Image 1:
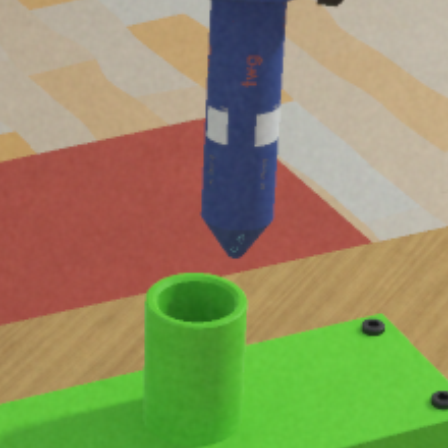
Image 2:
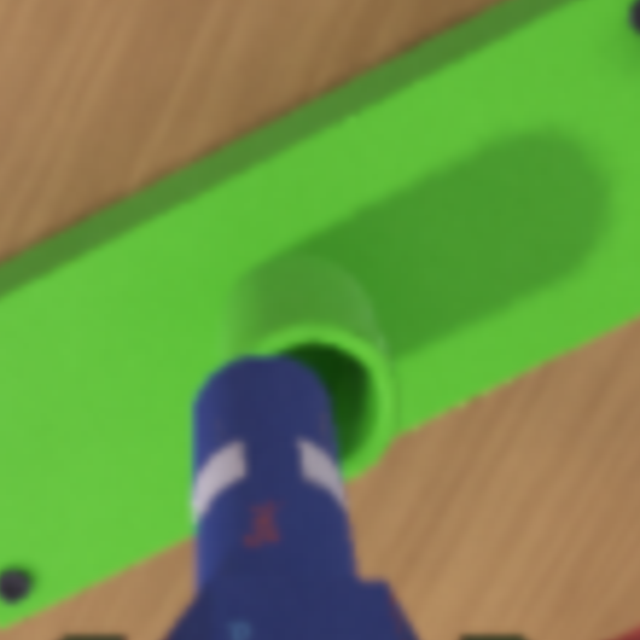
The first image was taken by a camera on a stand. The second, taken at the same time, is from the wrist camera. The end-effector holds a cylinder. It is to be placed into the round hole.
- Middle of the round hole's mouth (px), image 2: [314, 408]
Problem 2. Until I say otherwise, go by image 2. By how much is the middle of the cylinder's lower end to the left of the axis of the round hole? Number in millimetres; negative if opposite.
5
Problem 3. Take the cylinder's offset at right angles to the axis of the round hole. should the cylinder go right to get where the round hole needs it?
yes
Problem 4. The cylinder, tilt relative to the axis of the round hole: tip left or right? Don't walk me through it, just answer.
Right
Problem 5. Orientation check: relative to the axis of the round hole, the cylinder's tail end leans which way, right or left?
Left
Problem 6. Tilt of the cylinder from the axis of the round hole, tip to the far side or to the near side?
Near side
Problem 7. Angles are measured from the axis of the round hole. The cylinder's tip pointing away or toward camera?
toward
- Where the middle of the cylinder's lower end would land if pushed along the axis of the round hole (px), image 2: [249, 329]
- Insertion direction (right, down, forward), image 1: [-0.04, 0.84, 0.54]
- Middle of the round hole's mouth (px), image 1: [196, 298]
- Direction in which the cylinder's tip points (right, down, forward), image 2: [-0.07, -0.51, 0.86]
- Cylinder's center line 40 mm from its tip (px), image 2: [278, 598]
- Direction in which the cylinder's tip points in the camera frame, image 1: [-0.05, 0.90, 0.44]
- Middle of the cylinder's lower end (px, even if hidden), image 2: [257, 379]
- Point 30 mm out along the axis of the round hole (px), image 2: [340, 518]
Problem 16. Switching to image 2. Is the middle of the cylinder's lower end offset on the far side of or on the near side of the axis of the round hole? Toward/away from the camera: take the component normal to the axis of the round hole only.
Near side
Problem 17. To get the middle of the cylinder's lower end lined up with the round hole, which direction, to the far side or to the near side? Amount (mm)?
Far side, 11 mm
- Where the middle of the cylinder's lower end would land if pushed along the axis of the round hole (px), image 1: [231, 326]
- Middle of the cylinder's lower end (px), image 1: [235, 255]
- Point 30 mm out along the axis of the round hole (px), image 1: [200, 165]
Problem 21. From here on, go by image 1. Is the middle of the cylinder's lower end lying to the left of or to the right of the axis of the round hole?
Right
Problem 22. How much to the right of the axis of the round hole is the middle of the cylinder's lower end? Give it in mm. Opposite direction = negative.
7
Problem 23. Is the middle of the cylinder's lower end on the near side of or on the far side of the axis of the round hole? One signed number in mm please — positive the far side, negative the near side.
-10
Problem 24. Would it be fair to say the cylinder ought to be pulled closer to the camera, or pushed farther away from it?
pushed
